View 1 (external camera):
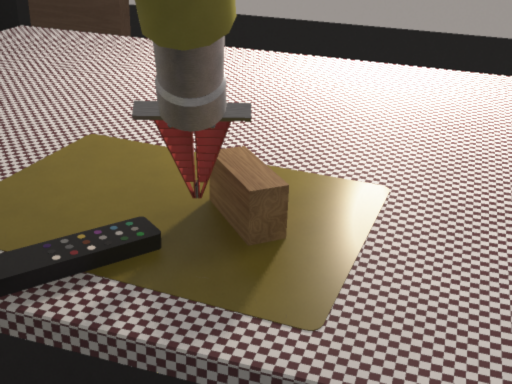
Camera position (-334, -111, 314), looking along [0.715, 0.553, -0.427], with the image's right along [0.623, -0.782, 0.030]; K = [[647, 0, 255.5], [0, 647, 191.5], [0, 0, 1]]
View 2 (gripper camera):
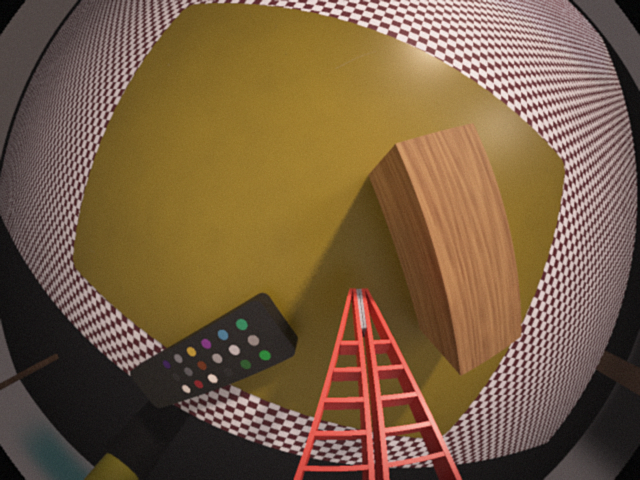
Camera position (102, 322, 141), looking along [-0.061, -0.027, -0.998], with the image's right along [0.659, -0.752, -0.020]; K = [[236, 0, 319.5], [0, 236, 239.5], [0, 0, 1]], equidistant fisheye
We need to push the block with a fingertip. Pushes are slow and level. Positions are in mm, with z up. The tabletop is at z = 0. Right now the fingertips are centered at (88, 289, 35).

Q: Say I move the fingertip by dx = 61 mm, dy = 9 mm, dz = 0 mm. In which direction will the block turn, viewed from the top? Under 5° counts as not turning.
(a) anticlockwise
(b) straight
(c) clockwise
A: c
